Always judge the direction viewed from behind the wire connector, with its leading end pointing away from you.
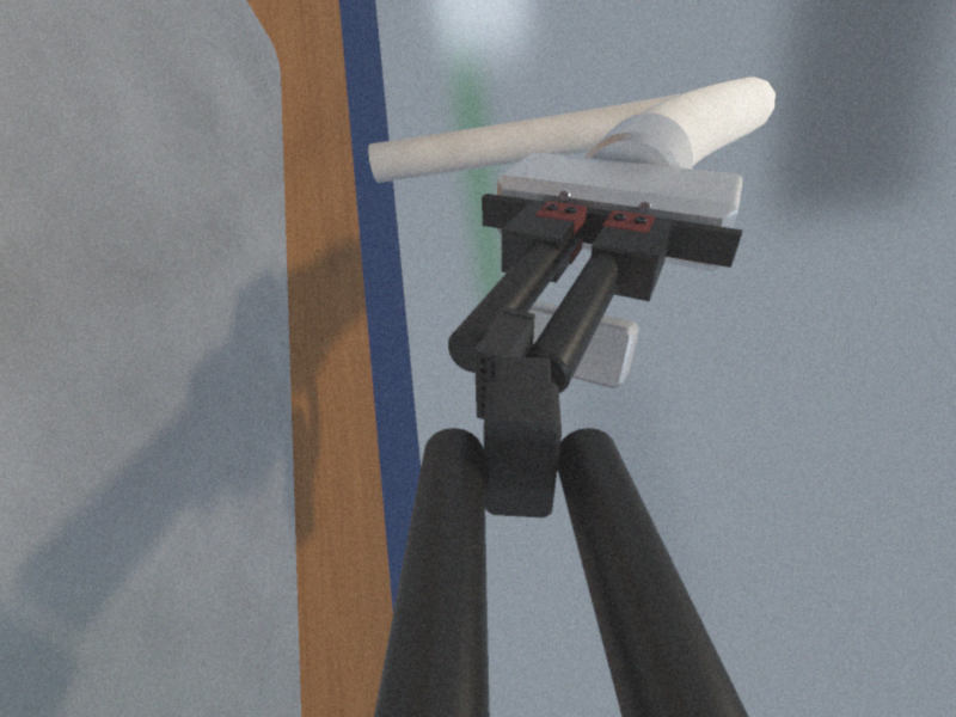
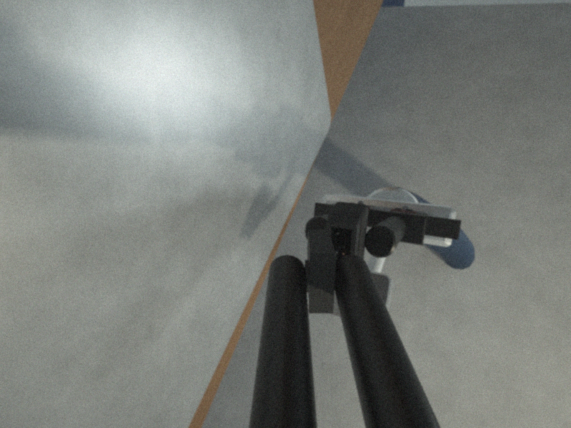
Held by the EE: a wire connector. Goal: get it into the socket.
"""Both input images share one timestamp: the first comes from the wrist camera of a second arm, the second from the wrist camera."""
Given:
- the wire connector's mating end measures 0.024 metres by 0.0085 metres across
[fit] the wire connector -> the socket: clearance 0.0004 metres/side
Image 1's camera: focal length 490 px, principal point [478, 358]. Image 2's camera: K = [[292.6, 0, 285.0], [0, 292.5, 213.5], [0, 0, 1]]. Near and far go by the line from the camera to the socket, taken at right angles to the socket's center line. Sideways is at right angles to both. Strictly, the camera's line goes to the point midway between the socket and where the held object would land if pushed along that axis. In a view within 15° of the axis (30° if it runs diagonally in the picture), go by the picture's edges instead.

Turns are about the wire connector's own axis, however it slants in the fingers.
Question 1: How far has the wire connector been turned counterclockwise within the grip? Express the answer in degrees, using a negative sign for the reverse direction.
0
